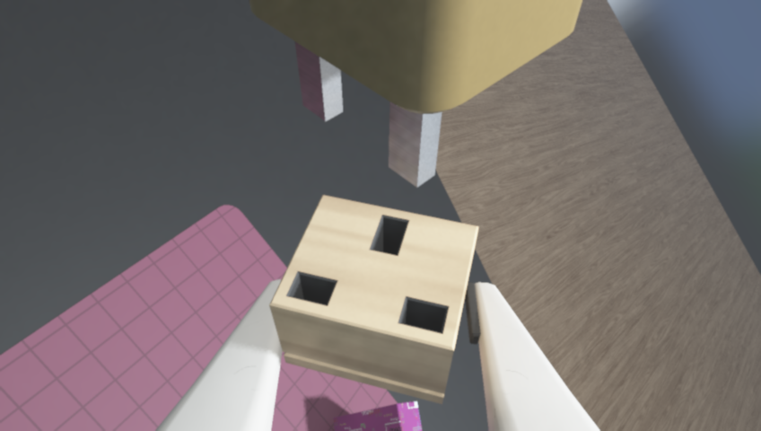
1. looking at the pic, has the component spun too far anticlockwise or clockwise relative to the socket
clockwise
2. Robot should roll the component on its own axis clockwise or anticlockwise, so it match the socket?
anticlockwise
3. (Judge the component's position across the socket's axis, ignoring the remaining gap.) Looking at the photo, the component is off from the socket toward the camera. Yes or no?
No
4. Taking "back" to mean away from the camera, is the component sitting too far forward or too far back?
too far back
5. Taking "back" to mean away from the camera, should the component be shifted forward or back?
forward
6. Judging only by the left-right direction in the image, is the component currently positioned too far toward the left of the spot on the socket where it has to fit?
No
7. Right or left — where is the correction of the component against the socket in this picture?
Left
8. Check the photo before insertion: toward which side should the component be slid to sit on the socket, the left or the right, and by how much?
The left, 4 mm
